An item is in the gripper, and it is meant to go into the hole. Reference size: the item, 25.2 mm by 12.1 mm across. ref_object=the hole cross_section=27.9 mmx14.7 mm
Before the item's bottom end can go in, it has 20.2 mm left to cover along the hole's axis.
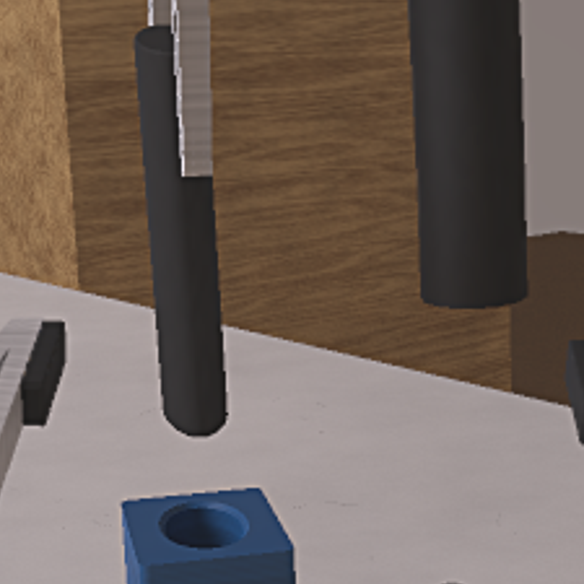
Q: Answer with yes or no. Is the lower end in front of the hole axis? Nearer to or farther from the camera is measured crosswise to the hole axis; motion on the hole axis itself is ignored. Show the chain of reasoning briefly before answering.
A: Lower end at [195, 411], hole at [203, 524]
Gap along the axis ≈ 20.2 mm
Pushed straight in, it lands at [201, 513]
Its miss has a component of 10.8 px away from the viewer
Scale that way ≈ 1.57 px/mm
Offset = 10.8 / 1.57 = 6.9 mm
Answer: No

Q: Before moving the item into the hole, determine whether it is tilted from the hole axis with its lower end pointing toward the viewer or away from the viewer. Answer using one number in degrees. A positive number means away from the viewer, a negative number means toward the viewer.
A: 10

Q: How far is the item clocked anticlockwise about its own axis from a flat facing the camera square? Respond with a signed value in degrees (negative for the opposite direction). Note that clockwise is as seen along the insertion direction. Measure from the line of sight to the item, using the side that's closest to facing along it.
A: 6
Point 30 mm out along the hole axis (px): [194, 369]
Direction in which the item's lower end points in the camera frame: [0.03, 0.93, 0.37]
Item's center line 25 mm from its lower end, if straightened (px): [187, 282]
